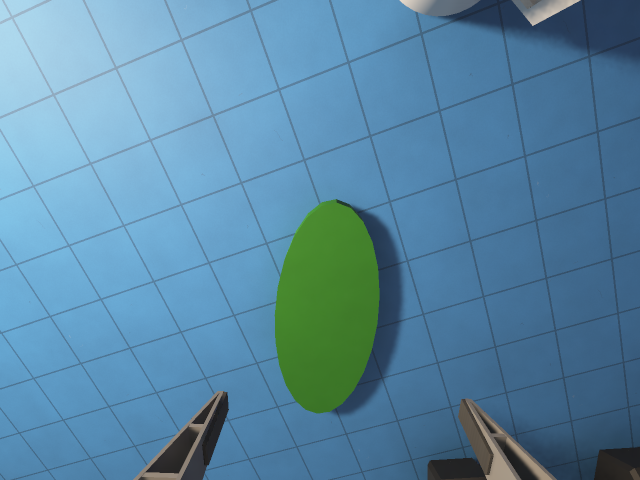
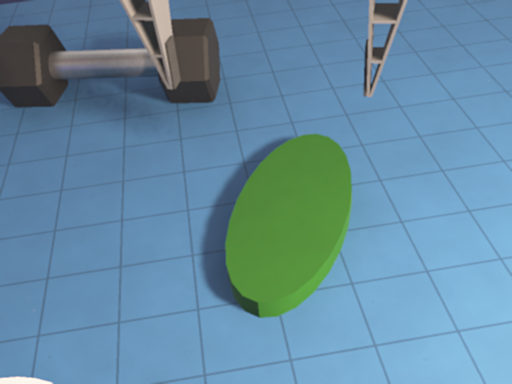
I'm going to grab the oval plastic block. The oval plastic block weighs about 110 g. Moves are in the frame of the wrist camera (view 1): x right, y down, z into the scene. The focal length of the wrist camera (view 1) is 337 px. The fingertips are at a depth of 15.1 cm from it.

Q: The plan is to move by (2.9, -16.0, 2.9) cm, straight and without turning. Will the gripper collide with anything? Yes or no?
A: No

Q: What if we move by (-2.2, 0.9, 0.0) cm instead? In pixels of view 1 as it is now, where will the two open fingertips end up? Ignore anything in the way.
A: (178, 420) and (408, 428)

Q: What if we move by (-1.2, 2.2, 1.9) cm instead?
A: (214, 426) and (419, 433)

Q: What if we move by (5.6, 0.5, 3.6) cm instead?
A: (346, 378) and (533, 384)

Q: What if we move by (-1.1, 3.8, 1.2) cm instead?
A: (211, 467) and (424, 474)
